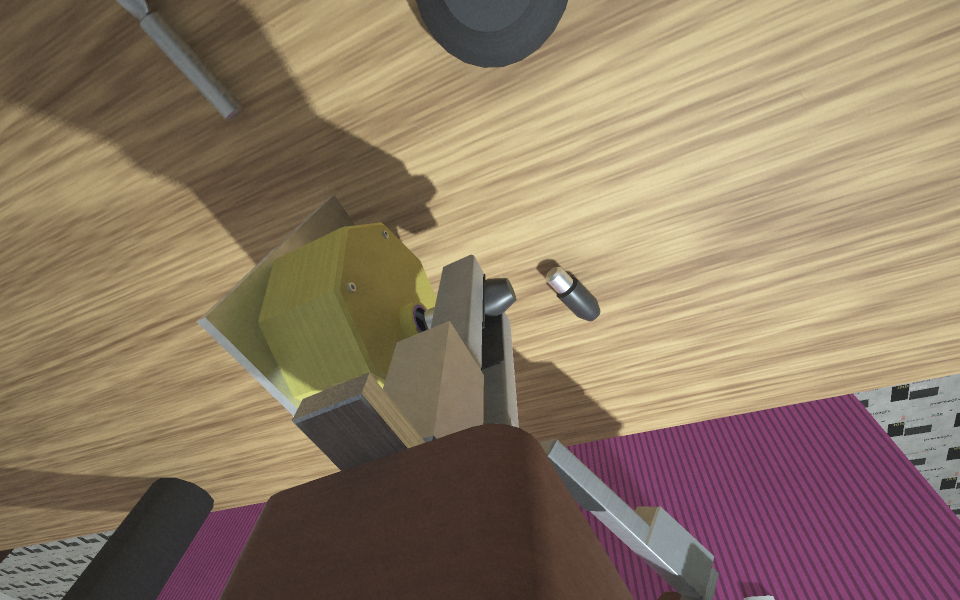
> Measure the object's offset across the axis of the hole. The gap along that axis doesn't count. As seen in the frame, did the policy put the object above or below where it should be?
Below
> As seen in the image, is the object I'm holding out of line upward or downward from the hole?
downward
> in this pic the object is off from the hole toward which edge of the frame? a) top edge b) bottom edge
b
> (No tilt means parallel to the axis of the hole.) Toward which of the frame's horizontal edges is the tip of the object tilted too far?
Toward the bottom edge
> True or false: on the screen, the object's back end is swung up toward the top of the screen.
True
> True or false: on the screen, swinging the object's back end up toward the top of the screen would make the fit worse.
True
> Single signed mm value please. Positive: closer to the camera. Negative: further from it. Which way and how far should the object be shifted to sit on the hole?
-2.3
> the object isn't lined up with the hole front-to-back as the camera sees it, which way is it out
forward, toward the camera
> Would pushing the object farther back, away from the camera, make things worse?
No
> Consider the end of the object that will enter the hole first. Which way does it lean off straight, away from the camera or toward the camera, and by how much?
Toward the camera, 5°
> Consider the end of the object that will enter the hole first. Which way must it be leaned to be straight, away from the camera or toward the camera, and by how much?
Away from the camera, 5°
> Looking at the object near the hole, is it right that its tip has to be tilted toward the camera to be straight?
No
